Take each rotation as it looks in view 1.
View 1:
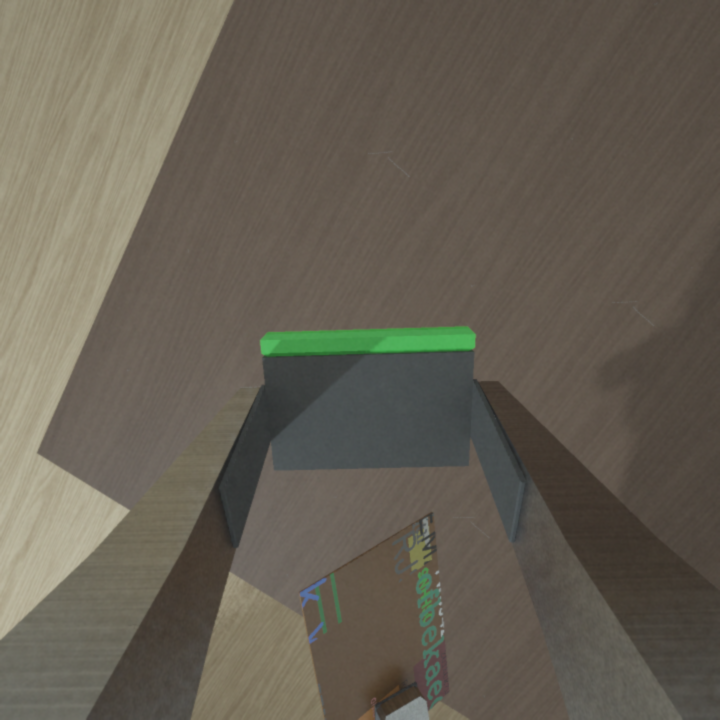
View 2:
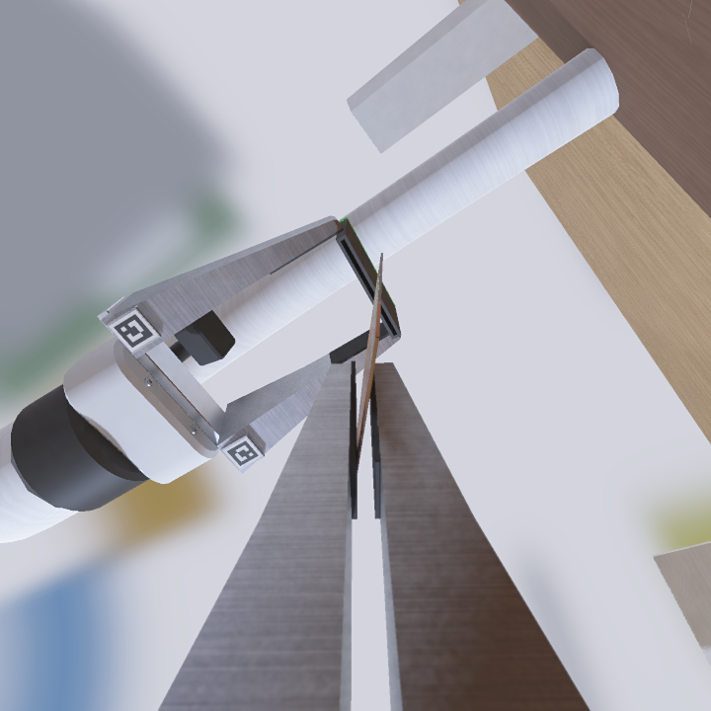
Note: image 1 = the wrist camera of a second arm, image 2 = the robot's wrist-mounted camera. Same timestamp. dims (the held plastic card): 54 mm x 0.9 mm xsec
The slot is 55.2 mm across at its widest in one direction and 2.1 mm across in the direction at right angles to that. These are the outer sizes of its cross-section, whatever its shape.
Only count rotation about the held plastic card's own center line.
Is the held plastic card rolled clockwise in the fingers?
no

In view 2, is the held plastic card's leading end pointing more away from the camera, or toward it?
away

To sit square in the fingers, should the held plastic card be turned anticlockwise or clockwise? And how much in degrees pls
9° clockwise
